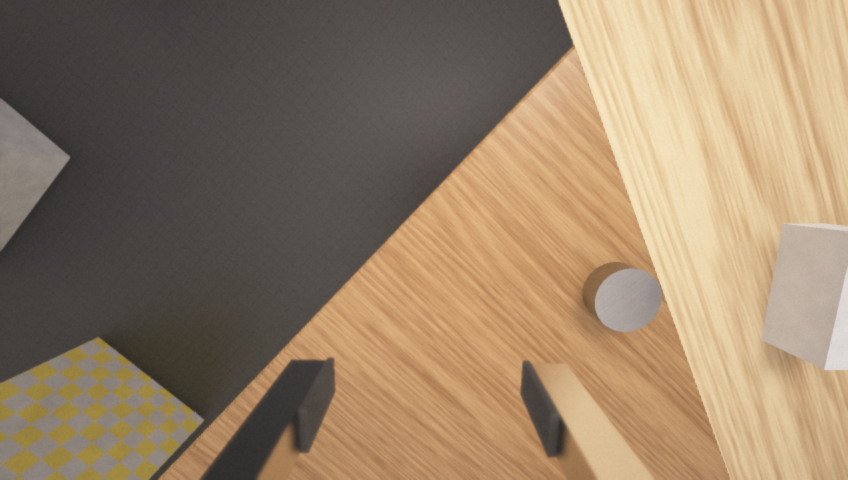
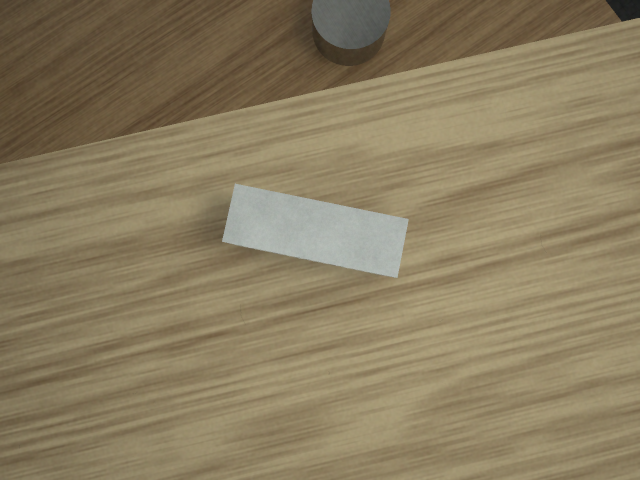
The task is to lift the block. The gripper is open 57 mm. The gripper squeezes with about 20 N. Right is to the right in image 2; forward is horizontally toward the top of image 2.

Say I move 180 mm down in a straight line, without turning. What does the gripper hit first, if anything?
Nothing
